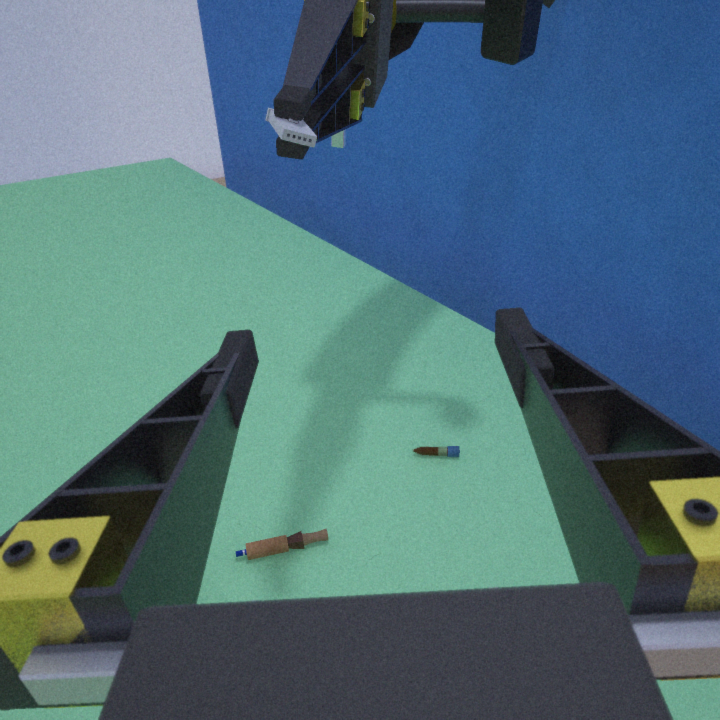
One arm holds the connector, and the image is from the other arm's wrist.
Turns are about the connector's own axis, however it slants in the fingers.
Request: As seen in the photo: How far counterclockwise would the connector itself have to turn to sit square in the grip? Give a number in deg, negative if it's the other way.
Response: +19
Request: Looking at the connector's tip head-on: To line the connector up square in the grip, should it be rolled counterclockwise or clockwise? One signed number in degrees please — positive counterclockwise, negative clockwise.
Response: +19
